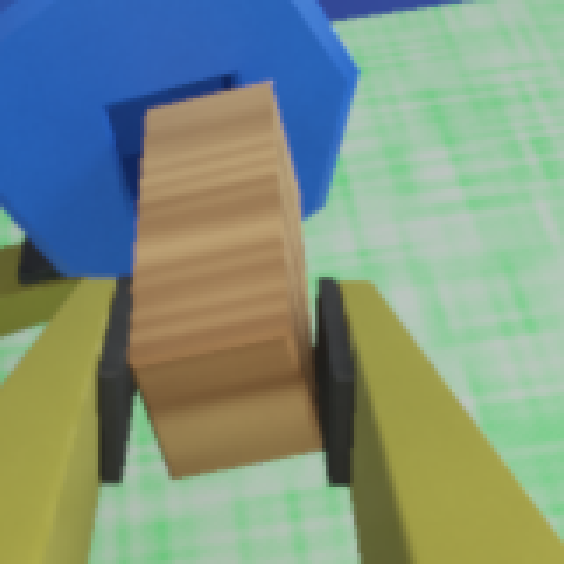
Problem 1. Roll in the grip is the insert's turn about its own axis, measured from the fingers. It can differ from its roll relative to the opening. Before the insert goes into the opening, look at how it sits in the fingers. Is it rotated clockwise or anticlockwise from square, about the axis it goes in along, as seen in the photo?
It's rotated anticlockwise from square.
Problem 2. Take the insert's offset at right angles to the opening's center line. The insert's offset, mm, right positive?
5.1 mm
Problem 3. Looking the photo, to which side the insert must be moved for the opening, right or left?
Left
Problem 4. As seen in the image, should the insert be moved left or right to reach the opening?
Left
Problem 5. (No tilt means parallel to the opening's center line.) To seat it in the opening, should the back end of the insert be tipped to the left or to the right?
right
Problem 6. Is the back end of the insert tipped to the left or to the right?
left
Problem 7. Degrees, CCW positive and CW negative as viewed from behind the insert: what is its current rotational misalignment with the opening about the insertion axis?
3°
